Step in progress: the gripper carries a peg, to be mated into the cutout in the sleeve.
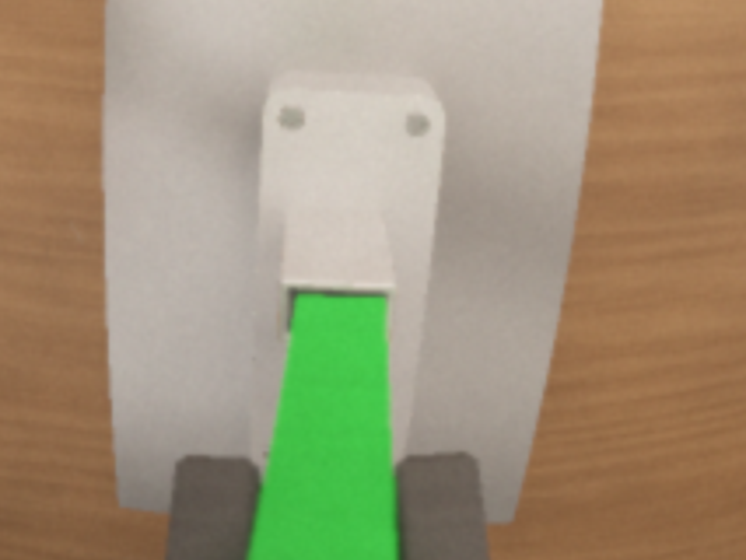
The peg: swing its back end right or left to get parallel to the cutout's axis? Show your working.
Tip at (341, 314)
50 mm back along its center line: (326, 532)
If it were straight, that would be at (353, 534)
The difference has a component of 26.2 px left
At about 9.56 px/mm, that's 26.2 / 9.56 = 2.7 mm
Its back end leans asin(2.7 / 50) = 3° that way, so its tip points right
Answer: Right
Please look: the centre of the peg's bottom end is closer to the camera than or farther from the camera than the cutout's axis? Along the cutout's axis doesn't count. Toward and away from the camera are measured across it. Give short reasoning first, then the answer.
Tip at (341, 314), cutout at (336, 315)
Gap along the axis ≈ 2.1 mm
Pushed straight in, it lands at (341, 307)
Its miss has a component of 7.7 px closer to the camera
Scale that way ≈ 5.11 px/mm
Offset = 7.7 / 5.11 = 1.5 mm
Answer: Closer
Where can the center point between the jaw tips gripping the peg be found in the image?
(326, 471)
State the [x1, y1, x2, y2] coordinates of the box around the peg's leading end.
[301, 297, 381, 329]
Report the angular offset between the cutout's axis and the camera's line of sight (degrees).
31°
